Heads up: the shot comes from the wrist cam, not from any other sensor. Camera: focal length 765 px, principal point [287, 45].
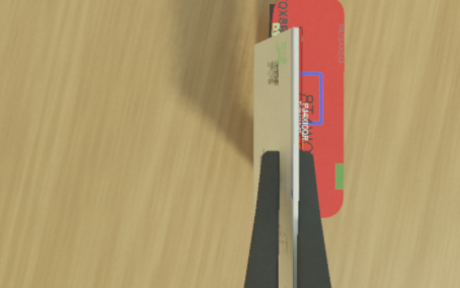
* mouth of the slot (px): [299, 108]
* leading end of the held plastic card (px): [255, 143]
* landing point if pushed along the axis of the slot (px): [256, 132]
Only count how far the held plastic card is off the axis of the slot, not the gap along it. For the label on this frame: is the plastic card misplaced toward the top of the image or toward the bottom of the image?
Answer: Bottom
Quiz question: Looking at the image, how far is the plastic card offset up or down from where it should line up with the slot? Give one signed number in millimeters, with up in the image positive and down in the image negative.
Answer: -7.9 mm
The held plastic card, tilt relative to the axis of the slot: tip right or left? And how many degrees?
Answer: left, 4.9°
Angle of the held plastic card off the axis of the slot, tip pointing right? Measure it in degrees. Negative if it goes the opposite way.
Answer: -4.9
